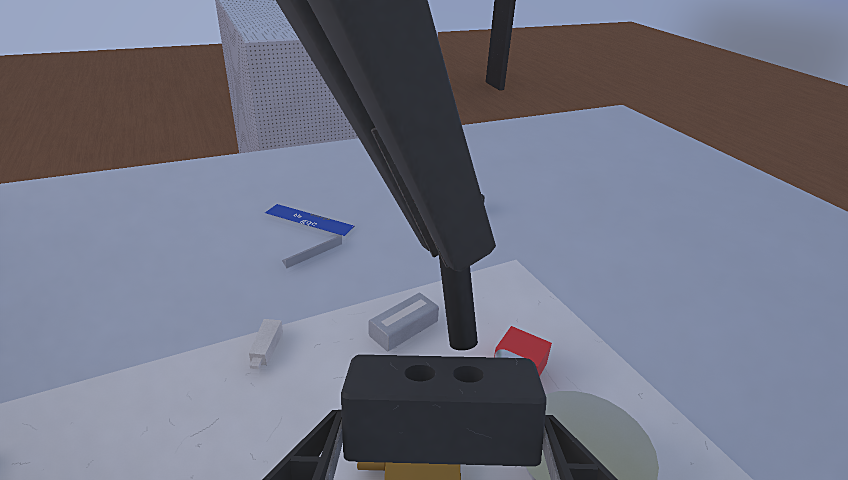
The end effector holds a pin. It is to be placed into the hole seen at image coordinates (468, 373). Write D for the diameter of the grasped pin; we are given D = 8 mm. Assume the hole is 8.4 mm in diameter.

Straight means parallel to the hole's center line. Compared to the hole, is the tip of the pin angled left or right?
Right.
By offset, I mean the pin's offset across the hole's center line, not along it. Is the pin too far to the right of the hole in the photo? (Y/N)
N
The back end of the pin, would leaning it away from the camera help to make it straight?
Yes
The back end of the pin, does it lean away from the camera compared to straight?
No
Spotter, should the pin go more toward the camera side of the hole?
Yes
